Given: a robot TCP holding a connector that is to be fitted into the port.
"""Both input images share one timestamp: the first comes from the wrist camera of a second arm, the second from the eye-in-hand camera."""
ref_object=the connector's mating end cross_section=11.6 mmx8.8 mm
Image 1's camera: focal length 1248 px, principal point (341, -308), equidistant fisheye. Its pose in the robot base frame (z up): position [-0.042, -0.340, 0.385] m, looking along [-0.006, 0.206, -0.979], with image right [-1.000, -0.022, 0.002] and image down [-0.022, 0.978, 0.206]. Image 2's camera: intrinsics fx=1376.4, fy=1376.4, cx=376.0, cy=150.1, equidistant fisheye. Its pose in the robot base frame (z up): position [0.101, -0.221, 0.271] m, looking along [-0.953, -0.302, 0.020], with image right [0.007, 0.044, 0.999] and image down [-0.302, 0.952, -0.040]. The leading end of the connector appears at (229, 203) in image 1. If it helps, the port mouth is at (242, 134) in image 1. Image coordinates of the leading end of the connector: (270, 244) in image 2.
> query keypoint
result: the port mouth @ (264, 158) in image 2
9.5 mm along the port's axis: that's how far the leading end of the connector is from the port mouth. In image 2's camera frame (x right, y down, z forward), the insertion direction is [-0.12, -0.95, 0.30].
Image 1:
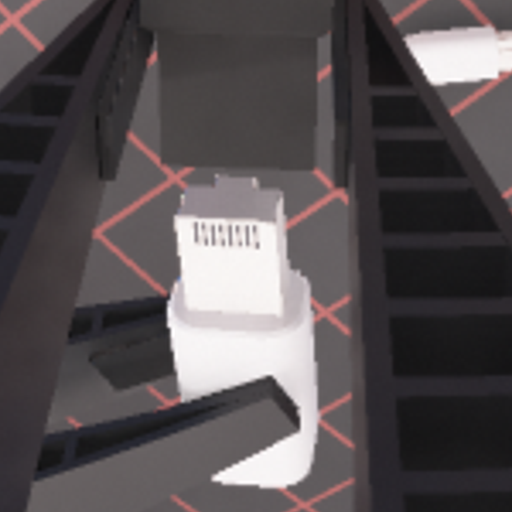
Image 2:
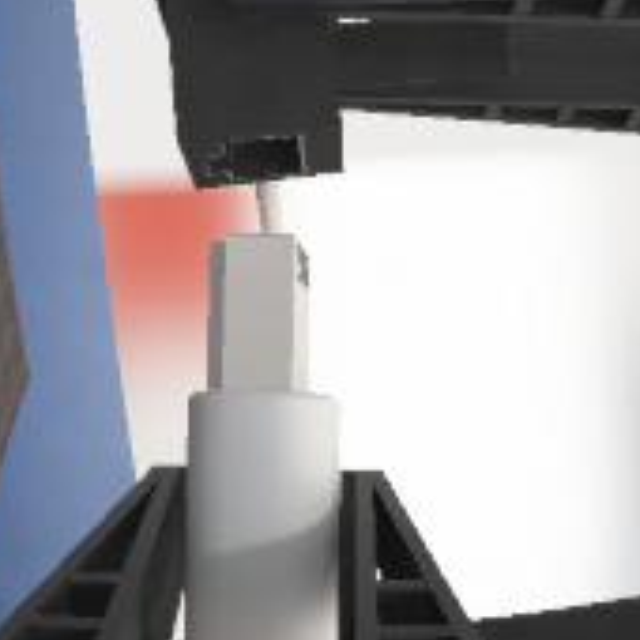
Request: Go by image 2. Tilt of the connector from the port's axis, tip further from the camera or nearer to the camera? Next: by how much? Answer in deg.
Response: nearer, 3.5°

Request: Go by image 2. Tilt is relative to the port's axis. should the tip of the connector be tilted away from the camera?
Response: yes

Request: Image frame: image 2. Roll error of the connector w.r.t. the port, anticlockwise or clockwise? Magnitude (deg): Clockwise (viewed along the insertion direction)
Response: anticlockwise, 5.8°

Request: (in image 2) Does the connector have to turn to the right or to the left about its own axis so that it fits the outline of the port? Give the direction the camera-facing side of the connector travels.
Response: right

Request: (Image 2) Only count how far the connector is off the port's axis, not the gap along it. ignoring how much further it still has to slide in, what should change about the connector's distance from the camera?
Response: make it farther

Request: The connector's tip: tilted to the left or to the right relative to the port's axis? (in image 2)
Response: right

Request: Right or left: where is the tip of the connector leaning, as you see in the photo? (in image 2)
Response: right
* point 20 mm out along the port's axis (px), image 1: (244, 278)
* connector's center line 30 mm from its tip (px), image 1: (248, 377)
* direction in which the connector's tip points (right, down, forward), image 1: [-0.03, -0.97, -0.25]
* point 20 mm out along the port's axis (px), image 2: (285, 352)
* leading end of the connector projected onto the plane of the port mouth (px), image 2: (260, 153)
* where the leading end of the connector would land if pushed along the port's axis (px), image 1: (228, 132)
